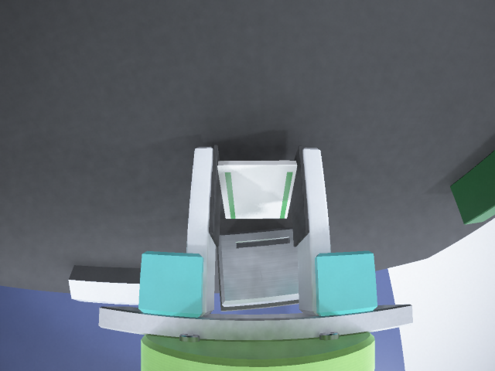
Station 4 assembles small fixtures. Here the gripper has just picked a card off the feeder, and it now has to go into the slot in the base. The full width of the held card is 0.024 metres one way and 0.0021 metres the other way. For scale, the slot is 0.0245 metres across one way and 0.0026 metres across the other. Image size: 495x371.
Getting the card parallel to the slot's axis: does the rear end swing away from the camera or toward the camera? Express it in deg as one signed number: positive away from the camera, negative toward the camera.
-7
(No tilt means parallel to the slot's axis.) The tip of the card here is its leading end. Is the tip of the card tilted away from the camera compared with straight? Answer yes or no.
no
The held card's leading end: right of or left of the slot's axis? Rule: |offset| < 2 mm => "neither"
Left
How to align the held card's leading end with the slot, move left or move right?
Right
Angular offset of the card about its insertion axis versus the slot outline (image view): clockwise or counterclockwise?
clockwise
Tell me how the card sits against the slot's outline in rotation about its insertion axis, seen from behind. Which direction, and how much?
Clockwise, 5 degrees
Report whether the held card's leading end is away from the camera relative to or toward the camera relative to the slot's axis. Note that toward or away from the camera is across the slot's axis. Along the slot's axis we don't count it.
Away
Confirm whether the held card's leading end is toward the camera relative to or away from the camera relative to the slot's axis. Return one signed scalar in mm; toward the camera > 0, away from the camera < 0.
-4
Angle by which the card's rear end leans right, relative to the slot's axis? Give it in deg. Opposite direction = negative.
-2
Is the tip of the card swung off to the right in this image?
Yes.
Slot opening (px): (262, 242)
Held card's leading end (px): (256, 216)
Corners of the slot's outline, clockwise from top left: (236, 242), (288, 237), (289, 242), (236, 247)
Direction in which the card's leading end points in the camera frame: [0.02, 0.60, 0.80]
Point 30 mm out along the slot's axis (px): (267, 217)
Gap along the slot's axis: 21 mm
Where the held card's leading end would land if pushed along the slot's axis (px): (255, 234)
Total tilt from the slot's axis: 7 degrees
